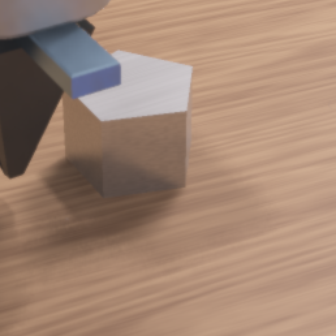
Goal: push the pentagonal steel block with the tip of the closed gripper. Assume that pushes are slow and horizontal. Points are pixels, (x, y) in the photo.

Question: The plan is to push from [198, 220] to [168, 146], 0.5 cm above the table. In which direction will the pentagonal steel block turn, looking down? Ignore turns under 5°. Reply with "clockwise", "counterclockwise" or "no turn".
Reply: counterclockwise
